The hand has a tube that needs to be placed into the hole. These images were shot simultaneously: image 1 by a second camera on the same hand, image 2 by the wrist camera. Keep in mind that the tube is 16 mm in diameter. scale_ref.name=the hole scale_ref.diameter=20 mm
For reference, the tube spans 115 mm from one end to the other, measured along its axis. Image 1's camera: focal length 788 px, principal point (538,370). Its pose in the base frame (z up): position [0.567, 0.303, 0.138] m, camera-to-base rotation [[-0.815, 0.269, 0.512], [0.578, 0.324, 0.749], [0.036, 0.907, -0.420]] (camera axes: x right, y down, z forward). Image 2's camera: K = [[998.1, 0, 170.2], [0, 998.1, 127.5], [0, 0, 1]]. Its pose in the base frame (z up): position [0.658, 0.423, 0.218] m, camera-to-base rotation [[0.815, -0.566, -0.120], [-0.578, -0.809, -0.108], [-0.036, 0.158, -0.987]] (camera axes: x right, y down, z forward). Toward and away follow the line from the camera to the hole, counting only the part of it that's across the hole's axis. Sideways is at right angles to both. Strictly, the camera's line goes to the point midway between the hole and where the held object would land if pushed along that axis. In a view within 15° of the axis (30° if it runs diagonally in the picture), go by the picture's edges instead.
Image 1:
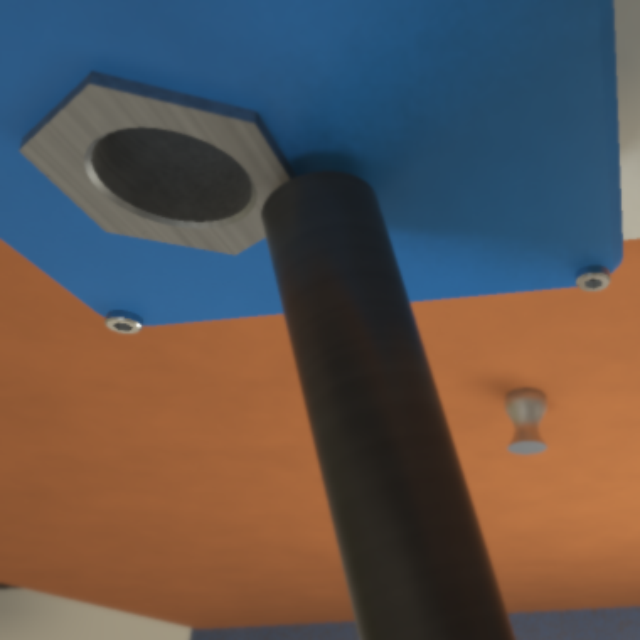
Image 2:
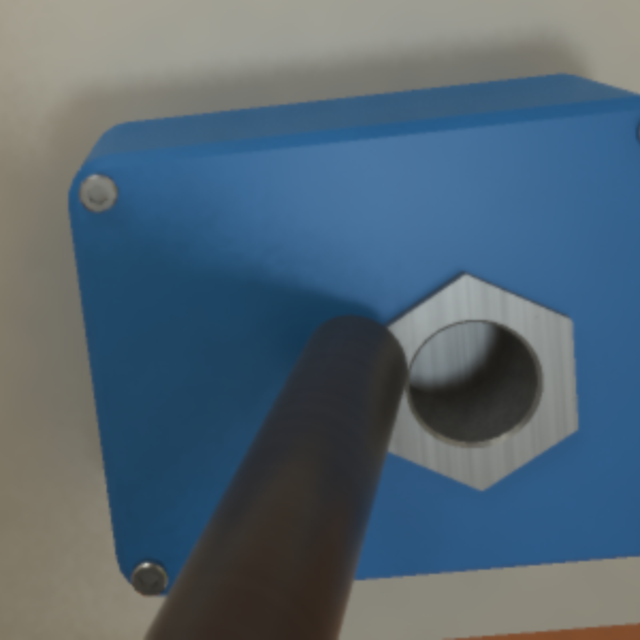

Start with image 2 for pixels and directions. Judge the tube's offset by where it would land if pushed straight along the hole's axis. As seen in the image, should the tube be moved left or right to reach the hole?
Right
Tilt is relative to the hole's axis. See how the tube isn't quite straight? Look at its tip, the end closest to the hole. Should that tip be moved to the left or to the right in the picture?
Left
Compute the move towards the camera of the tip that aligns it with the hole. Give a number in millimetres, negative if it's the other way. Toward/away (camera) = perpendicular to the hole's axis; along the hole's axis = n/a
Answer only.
-12.4
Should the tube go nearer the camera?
No
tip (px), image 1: (321,211)
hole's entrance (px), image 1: (173,182)
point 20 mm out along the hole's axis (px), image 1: (148,311)
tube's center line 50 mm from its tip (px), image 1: (414,552)
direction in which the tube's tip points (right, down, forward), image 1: [-0.32, -0.86, 0.40]
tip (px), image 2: (354,364)
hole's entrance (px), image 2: (474,384)
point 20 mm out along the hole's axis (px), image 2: (512,444)
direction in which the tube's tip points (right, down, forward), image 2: [0.32, -0.16, 0.93]
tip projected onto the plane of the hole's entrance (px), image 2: (352,358)
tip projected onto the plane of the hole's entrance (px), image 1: (322,197)
